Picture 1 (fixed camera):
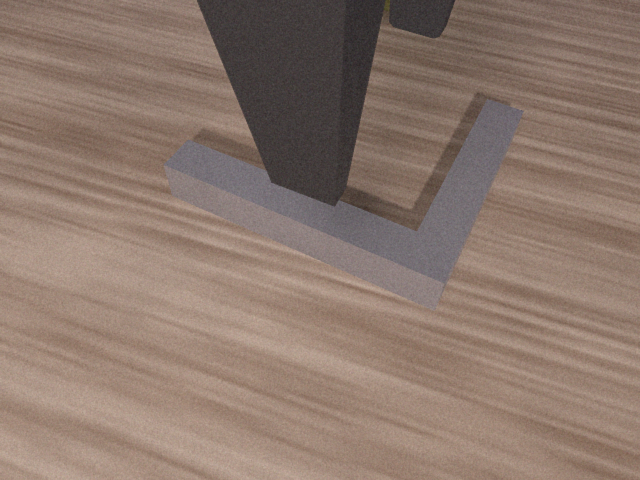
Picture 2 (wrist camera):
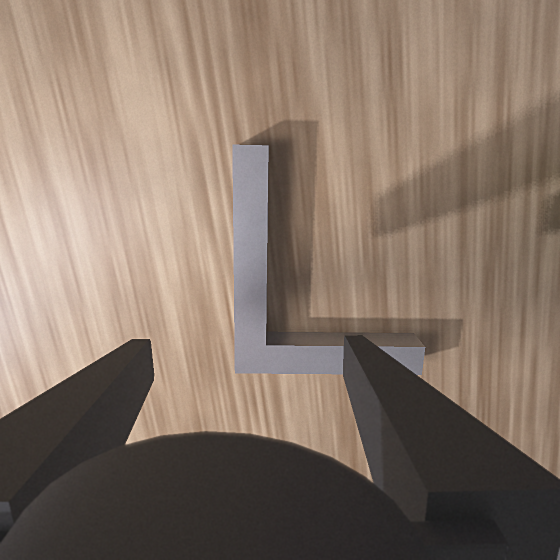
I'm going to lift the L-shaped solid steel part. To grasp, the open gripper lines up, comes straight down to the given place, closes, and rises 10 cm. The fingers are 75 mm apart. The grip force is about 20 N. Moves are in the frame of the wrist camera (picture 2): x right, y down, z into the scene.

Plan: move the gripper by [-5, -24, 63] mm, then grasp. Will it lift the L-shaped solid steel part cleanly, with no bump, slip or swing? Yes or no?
Yes
